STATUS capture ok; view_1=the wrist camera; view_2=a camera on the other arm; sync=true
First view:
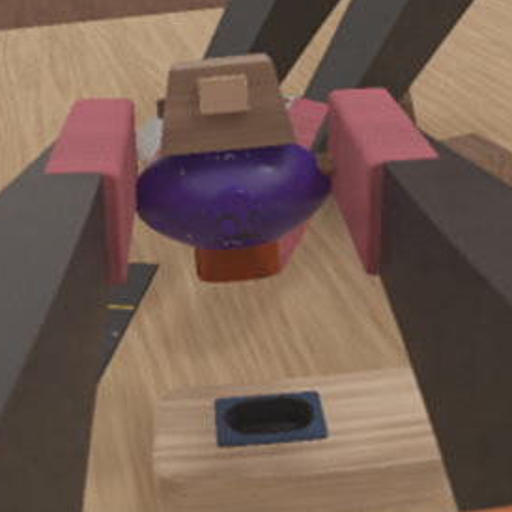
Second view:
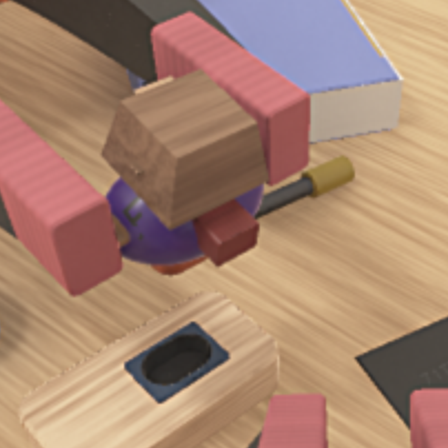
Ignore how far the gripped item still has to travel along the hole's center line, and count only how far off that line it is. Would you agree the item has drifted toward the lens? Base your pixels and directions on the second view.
No

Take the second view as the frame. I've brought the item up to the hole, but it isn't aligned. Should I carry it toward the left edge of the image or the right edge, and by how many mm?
The left edge, 4.3 mm

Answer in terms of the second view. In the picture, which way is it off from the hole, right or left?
right

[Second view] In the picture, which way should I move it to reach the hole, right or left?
left

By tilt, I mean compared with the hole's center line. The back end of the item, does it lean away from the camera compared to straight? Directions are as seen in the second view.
No

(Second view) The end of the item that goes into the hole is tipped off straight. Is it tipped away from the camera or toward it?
away

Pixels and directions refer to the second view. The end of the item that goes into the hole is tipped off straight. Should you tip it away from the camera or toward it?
toward

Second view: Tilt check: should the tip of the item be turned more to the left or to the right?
right
